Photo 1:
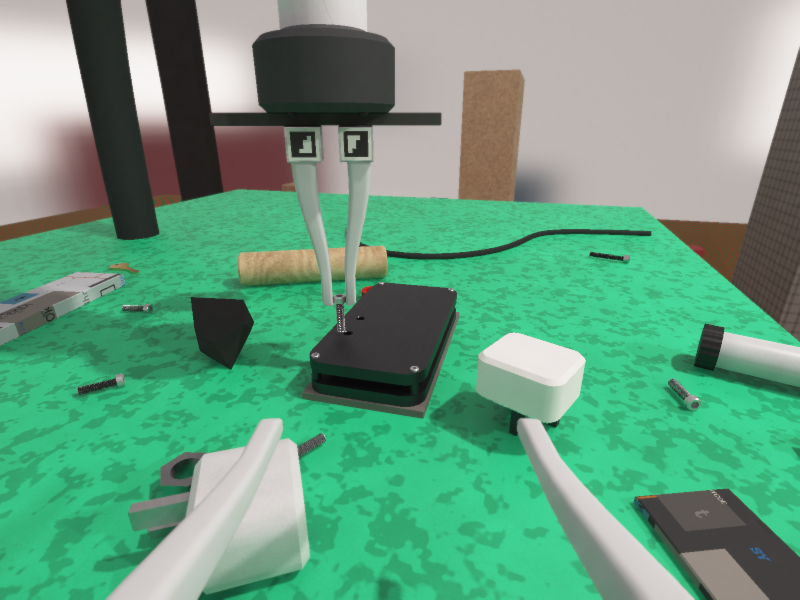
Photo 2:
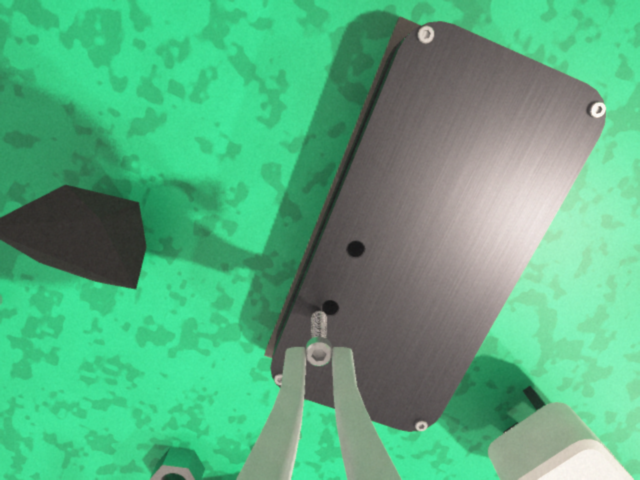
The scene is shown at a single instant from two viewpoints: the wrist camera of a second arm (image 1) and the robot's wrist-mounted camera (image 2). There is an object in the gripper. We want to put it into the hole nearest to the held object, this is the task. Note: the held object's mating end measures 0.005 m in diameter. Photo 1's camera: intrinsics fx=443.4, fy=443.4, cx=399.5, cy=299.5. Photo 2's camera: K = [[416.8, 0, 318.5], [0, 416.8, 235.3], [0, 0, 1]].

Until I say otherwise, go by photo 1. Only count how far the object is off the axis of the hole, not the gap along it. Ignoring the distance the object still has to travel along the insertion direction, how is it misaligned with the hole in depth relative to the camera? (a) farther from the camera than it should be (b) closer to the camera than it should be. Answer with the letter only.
b
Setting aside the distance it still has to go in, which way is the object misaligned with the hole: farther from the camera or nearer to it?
Nearer
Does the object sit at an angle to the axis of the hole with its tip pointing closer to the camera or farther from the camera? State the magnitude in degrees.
0 deg
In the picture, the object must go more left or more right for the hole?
More right
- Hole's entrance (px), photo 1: (347, 332)
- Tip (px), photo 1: (341, 330)
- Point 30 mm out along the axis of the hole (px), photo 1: (345, 286)
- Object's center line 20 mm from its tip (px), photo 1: (339, 300)
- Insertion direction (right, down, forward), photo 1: [0.00, 0.93, 0.37]
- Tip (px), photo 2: (318, 317)
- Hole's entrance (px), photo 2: (330, 308)
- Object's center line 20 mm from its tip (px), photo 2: (318, 349)
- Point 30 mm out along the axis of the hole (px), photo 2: (332, 358)
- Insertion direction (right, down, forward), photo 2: [0.00, -0.29, 0.96]
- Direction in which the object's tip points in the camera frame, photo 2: [0.00, -0.29, 0.96]
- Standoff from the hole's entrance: 3 mm
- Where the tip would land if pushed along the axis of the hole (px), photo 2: (318, 313)
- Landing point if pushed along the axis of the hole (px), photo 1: (341, 334)
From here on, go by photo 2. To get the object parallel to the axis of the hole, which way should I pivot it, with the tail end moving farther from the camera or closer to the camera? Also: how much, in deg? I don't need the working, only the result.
0 deg
